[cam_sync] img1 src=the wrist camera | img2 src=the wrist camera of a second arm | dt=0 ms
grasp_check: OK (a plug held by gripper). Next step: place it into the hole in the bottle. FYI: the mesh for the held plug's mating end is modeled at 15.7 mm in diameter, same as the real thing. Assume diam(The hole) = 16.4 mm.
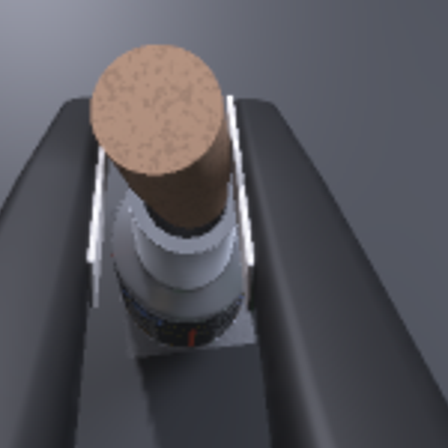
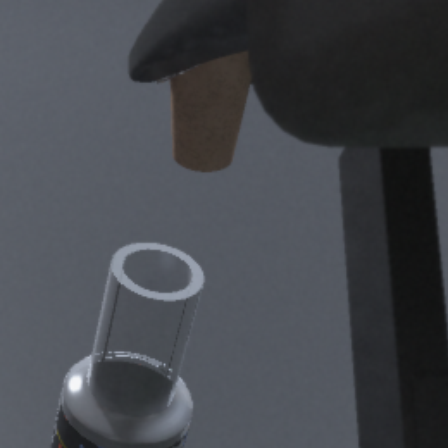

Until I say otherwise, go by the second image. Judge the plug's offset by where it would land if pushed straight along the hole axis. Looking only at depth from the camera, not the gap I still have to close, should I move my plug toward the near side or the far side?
Toward the far side.
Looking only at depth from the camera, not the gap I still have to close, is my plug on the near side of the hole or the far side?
It's on the near side.
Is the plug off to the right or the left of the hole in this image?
The right
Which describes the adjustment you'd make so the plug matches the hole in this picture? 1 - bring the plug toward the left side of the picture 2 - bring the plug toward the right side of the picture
1
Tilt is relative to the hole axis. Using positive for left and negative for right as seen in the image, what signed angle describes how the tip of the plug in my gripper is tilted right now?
-7°
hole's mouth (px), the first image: (185, 193)
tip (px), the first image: (188, 185)
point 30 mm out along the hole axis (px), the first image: (187, 143)
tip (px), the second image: (202, 155)
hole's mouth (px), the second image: (157, 270)
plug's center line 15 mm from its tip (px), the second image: (208, 91)
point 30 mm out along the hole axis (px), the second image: (183, 159)
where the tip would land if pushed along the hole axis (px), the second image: (168, 293)
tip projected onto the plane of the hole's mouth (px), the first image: (186, 239)
